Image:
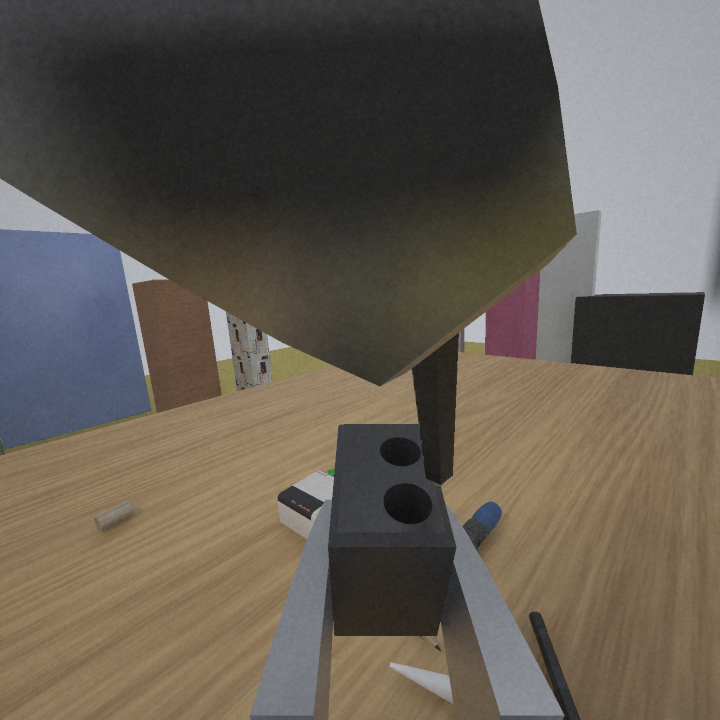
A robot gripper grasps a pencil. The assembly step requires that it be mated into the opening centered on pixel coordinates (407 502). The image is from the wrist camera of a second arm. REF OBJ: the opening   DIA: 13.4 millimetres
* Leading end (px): (438, 486)
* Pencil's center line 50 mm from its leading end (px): (433, 383)
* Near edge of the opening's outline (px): (404, 523)
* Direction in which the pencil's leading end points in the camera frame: [0.19, 0.62, 0.76]
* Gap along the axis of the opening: 3.8 mm
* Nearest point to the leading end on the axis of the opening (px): (408, 492)
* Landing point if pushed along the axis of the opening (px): (437, 496)
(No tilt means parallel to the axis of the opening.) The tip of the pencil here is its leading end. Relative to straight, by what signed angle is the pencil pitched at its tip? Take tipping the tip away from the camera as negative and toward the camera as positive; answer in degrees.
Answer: -24°
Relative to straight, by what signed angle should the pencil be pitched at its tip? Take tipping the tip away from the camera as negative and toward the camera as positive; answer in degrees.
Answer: +24°
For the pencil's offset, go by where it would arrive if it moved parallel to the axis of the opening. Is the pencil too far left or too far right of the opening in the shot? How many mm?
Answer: Right, 7.7 mm
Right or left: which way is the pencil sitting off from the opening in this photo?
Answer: right
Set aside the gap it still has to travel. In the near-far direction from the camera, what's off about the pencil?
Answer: It's too far from the camera.
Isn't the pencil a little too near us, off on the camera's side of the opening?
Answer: No
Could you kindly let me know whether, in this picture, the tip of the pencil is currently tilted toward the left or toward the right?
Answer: The tip is tilted toward the right.
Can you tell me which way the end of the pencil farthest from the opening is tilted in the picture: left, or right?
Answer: Left
